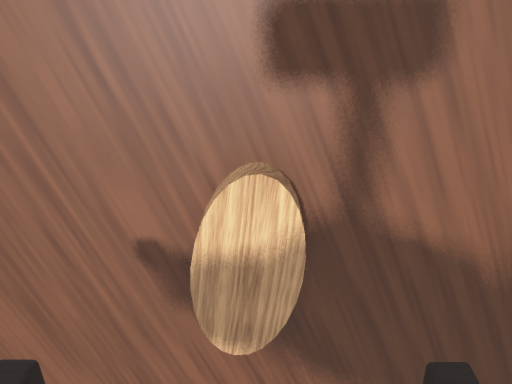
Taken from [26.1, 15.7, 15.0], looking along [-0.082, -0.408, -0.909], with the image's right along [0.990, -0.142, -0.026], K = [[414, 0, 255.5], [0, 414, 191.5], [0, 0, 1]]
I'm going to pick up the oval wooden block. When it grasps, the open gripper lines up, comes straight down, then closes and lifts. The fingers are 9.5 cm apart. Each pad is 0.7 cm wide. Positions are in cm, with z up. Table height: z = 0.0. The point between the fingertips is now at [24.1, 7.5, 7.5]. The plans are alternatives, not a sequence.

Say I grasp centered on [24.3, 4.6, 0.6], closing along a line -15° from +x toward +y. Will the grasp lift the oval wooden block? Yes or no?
Yes

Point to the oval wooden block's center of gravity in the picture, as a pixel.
[247, 265]

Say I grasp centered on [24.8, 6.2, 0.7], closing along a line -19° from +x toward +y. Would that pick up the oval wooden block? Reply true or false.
true

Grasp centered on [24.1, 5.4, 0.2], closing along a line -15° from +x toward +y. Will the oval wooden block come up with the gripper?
Yes.

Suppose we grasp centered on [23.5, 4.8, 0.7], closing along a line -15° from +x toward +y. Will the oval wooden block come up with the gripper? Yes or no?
Yes

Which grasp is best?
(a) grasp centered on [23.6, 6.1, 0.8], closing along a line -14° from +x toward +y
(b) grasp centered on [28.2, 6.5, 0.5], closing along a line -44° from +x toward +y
(a)

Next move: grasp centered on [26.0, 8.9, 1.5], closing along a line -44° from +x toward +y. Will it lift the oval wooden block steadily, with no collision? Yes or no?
No

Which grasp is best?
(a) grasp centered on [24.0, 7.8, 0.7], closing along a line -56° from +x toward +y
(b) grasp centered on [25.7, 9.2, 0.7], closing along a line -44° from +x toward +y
(a)
